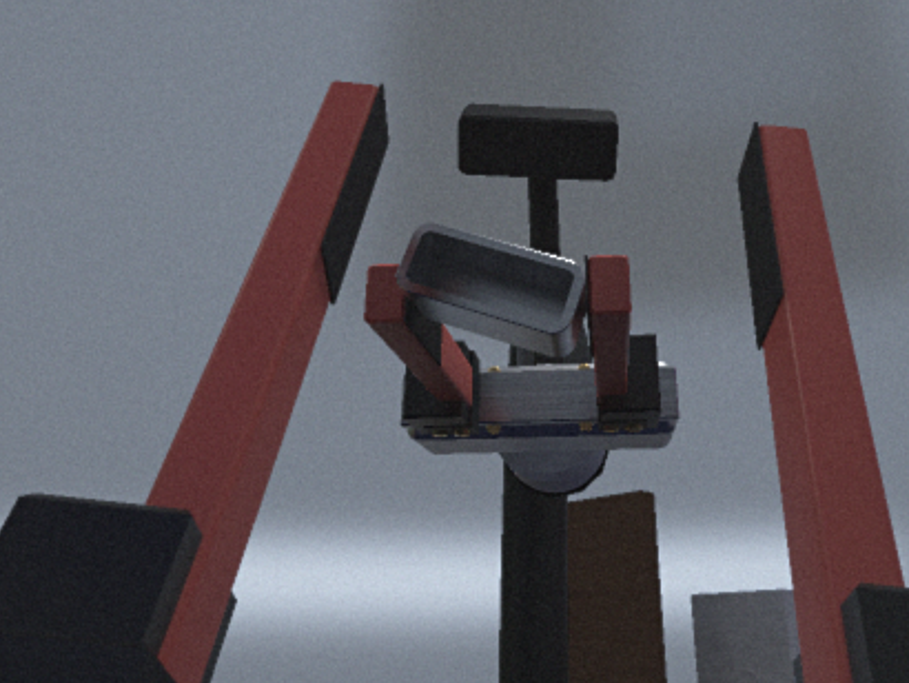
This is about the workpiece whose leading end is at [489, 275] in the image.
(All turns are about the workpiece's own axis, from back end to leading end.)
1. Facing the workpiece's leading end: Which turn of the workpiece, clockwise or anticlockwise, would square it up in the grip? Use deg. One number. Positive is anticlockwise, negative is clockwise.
19
